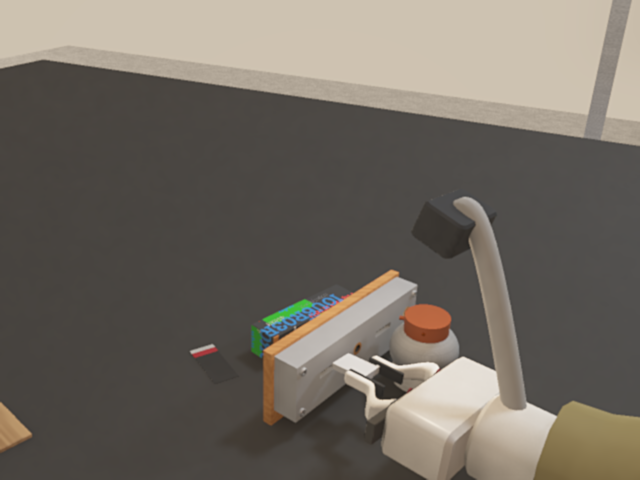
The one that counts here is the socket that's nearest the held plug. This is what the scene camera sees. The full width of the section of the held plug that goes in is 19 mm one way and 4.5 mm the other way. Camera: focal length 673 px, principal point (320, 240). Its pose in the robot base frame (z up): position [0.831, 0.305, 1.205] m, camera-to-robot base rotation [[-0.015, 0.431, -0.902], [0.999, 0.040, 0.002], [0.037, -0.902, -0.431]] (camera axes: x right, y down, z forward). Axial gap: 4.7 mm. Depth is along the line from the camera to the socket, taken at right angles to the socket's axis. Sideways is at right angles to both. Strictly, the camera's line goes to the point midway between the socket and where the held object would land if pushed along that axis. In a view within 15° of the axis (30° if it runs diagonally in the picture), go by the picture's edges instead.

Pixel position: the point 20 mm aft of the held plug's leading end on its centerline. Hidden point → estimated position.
(364, 372)

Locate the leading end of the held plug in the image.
(340, 360)

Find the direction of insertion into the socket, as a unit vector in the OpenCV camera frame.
[-0.78, -0.30, 0.55]

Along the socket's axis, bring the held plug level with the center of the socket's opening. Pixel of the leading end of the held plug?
(334, 358)

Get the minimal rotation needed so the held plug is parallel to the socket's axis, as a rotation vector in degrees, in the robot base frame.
[0, 0, -2]

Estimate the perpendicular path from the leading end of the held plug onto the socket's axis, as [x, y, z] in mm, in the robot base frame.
[4.3, -3.4, -6.3]

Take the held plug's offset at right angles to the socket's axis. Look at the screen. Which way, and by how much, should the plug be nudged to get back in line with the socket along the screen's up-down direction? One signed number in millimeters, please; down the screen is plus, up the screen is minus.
+8.3 mm

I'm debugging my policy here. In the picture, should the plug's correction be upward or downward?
Downward

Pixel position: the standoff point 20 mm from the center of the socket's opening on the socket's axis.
(352, 381)

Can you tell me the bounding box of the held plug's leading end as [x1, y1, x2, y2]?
[331, 353, 348, 368]

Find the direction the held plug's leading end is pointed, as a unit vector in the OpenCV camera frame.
[-0.80, -0.29, 0.53]

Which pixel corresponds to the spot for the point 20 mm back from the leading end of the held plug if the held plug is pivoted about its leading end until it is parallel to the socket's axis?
(364, 372)

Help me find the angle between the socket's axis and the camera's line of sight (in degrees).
62 degrees
